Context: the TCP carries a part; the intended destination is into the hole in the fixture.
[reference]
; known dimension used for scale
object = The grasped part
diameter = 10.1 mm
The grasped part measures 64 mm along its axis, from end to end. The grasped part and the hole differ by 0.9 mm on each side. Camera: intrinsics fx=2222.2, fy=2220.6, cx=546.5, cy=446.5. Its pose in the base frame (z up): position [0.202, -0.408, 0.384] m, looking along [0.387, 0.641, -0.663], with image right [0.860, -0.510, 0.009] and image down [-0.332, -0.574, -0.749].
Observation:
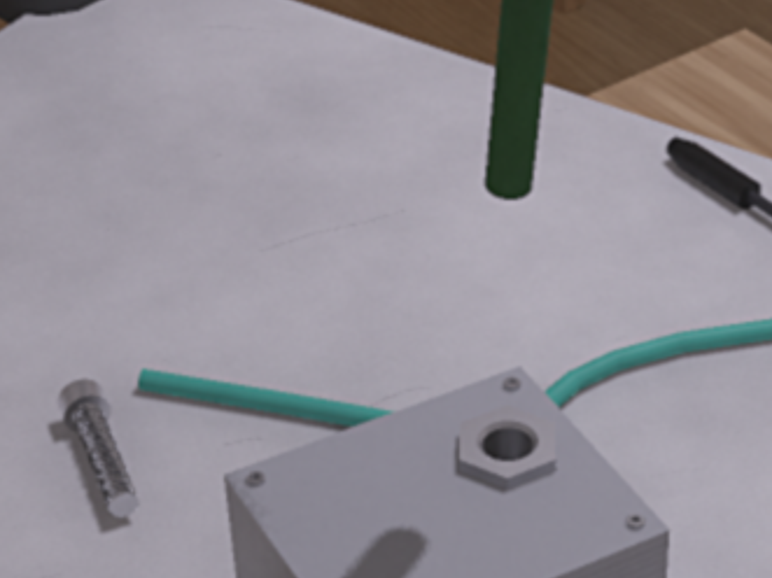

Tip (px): (508, 185)
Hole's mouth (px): (507, 440)
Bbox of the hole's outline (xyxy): [481, 424, 533, 458]
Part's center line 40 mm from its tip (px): (525, 21)
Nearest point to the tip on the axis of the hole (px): (506, 180)
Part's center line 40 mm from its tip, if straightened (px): (508, 15)
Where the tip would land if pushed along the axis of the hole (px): (509, 445)

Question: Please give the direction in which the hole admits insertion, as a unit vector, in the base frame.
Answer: [0.00, 0.00, -1.00]

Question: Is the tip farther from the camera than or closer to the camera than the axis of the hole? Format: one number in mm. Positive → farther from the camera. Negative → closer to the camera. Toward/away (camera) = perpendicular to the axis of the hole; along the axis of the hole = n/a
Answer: -1.6

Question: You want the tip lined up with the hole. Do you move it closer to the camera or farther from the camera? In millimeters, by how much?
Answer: Farther, 1.6 mm

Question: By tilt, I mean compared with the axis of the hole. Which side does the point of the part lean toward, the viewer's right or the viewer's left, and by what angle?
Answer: The viewer's left, 5°

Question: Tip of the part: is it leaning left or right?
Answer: Left.

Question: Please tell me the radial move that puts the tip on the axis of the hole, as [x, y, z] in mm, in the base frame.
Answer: [0.5, 1.6, 0.0]

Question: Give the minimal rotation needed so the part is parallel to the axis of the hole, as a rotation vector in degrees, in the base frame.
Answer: [-5, -3, 0]

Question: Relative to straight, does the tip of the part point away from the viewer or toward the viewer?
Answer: away

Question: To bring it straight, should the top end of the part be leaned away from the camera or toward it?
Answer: Lean it 3 degrees away from the camera.
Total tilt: 6°
